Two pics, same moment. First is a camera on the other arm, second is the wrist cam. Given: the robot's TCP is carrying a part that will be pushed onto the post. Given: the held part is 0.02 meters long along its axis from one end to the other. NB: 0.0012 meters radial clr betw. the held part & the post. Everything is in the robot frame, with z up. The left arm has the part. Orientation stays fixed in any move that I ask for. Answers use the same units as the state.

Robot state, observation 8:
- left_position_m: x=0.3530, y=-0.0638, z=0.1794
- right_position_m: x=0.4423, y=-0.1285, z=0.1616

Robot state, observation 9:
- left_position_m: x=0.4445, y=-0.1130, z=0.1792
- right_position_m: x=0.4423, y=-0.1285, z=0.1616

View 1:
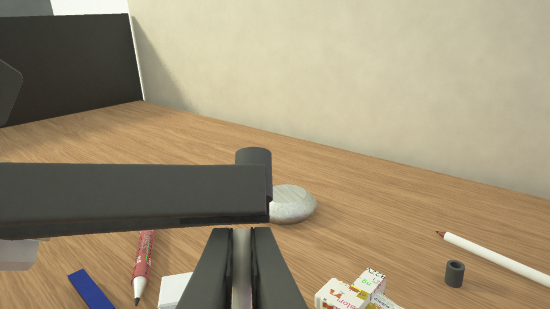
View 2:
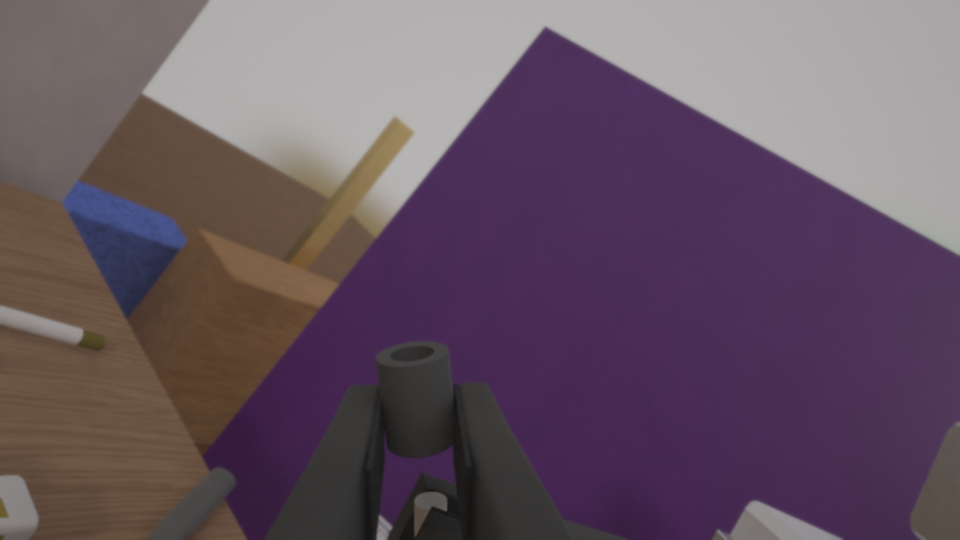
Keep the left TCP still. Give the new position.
x=0.4445, y=-0.1130, z=0.1792
